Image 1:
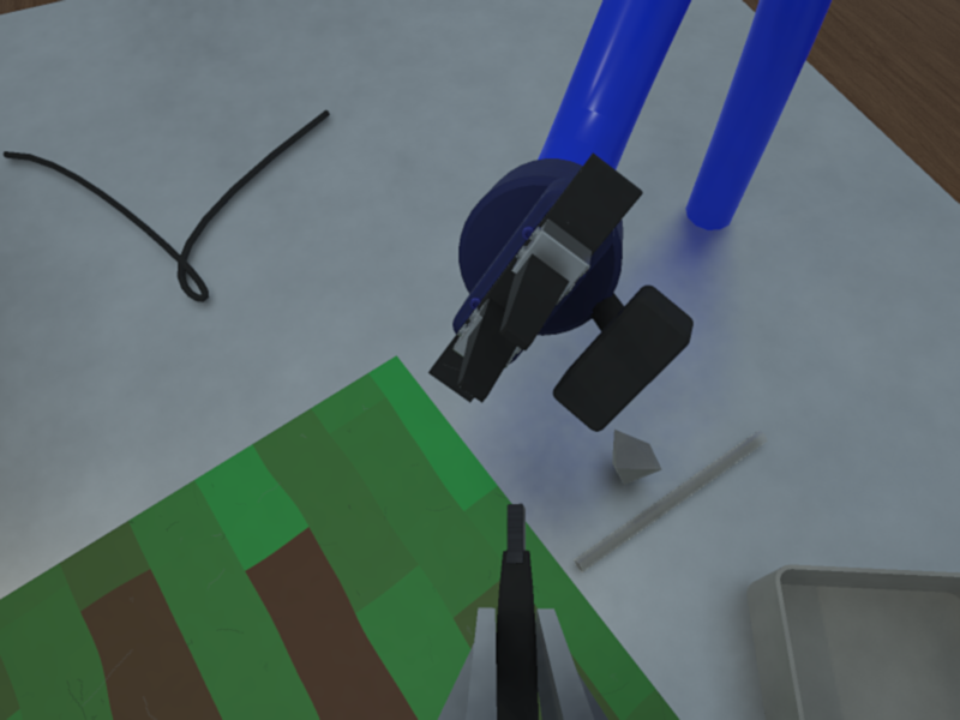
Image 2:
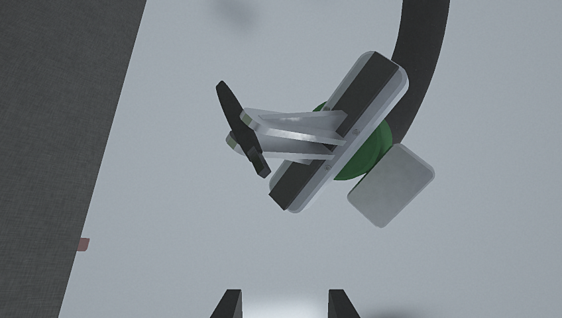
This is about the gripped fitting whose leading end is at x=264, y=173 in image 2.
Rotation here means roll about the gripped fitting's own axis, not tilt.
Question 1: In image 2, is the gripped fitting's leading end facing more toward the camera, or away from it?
Toward

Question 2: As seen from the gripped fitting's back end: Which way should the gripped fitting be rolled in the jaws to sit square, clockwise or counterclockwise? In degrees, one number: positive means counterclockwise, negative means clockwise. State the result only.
-13
